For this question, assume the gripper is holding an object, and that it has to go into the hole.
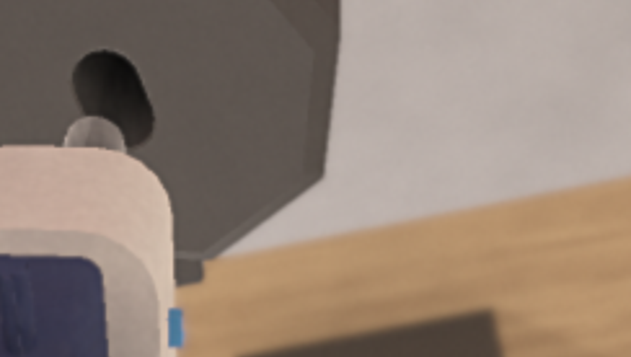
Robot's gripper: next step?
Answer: Twist the object 18.7 deg counterclockwise, as seen from its tail end. Then slide it straight in.
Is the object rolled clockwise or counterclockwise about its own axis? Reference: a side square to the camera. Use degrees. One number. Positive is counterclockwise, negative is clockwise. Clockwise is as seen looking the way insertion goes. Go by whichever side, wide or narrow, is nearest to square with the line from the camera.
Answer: 15.9
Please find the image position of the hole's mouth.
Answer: [113, 101]
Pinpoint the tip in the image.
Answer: [96, 160]
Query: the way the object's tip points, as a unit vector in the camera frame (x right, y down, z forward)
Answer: [0.04, -0.68, 0.73]
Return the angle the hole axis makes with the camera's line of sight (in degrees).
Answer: 27.1
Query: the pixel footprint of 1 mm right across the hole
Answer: 11.7
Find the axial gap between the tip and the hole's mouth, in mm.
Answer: 11.1
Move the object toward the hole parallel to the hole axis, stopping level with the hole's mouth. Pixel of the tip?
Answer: [112, 97]
